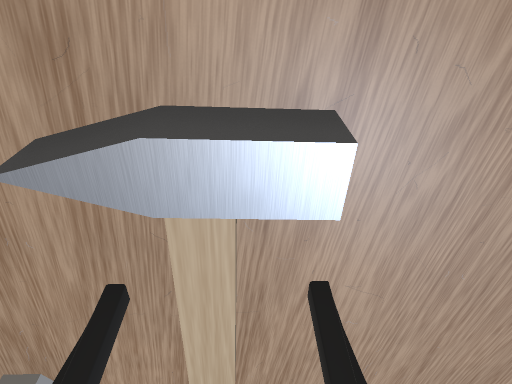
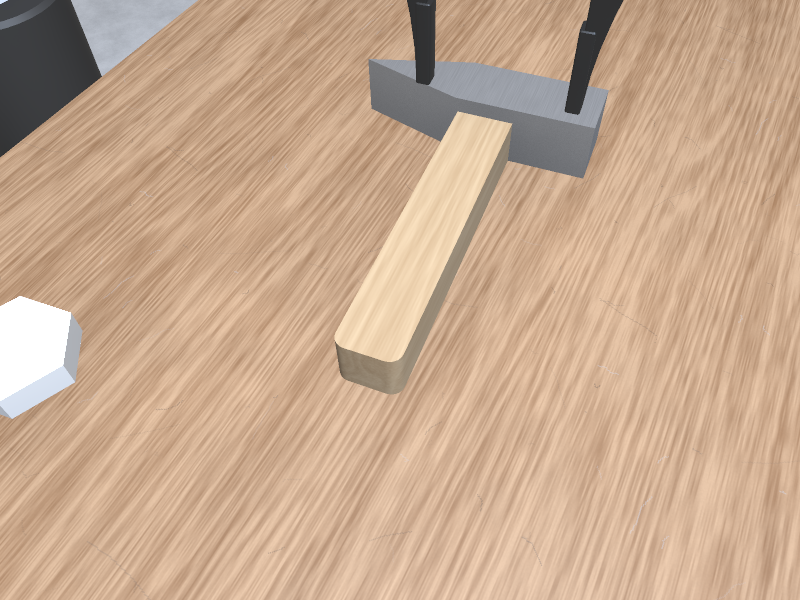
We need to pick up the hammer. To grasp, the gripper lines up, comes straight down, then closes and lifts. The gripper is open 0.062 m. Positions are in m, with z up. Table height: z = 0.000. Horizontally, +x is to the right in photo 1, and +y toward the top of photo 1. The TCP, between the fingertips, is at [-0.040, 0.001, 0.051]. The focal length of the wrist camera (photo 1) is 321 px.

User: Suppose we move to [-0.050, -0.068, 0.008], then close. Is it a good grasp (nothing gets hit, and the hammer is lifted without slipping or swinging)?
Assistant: No

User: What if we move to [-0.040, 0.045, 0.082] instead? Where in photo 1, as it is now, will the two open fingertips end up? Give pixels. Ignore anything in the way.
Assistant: [27, 267] and [354, 263]

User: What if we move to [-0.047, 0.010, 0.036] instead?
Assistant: [116, 243] and [285, 241]

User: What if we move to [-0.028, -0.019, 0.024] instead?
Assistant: [183, 272] and [320, 270]

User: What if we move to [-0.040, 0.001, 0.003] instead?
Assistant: [159, 208] and [291, 207]

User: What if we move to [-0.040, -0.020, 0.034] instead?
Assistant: [151, 293] and [297, 291]
